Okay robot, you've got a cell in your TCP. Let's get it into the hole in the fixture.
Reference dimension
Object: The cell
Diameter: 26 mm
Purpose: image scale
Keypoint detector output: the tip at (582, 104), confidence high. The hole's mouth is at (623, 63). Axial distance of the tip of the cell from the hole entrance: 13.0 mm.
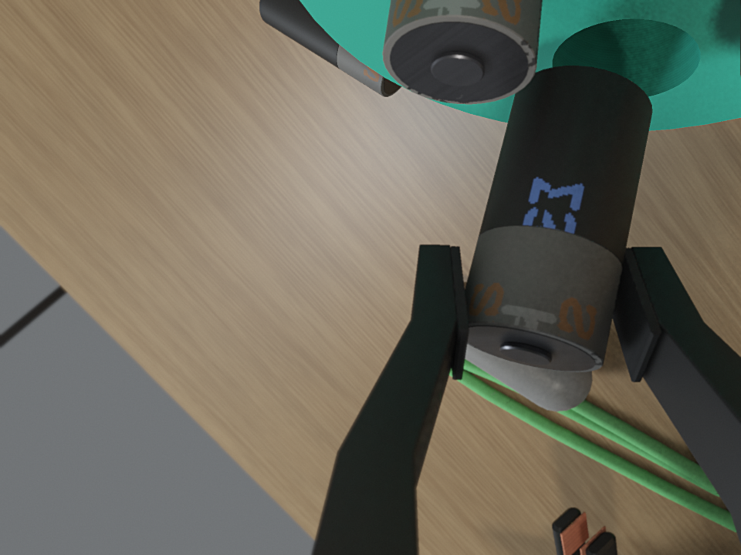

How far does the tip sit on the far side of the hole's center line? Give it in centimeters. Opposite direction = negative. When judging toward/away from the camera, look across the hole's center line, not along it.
-0.58
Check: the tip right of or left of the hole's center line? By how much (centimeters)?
left, 0.75 cm
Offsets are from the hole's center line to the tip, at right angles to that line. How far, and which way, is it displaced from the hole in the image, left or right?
7.5 mm left
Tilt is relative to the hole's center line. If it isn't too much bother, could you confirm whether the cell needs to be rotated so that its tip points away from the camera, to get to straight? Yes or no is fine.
No
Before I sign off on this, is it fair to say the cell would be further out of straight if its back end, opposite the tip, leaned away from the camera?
No
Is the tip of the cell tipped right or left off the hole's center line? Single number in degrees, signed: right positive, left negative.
+7.5
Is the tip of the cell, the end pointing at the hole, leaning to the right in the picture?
Yes
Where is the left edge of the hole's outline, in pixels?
(552, 64)
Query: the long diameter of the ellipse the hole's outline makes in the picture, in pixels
148 px
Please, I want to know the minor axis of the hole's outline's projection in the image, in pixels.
80 px
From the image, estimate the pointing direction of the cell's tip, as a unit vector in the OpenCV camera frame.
[0.27, -0.92, 0.28]
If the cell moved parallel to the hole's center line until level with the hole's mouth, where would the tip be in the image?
(585, 47)
